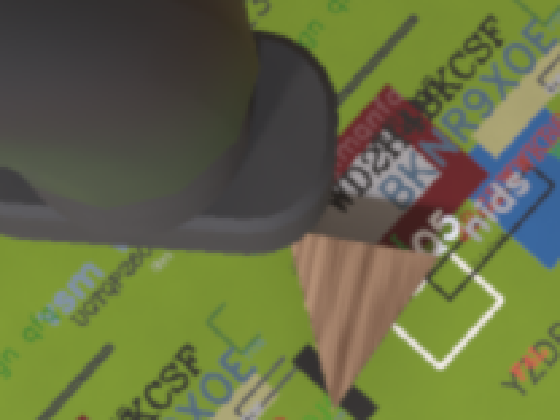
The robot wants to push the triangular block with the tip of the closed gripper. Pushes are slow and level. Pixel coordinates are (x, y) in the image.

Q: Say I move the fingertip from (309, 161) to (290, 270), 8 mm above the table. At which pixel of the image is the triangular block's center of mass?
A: (352, 300)

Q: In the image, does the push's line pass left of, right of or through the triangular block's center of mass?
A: Left of it

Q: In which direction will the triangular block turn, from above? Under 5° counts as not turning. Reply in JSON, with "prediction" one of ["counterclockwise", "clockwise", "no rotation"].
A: {"prediction": "counterclockwise"}
